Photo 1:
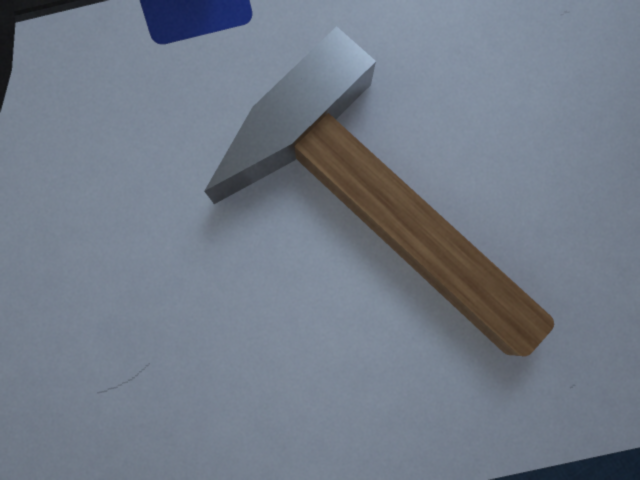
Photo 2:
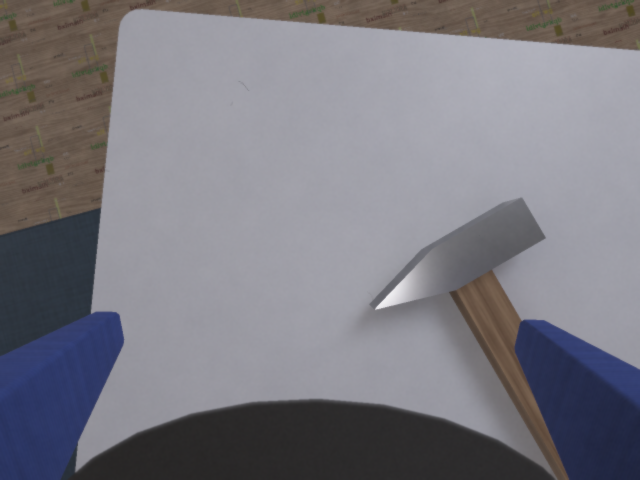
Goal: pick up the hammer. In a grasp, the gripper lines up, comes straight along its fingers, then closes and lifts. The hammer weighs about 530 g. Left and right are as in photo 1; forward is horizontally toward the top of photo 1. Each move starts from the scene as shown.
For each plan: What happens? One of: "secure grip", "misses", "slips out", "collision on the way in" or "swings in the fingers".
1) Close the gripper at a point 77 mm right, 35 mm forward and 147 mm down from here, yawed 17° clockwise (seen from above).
slips out
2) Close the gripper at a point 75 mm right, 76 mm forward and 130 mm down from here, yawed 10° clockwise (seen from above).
misses
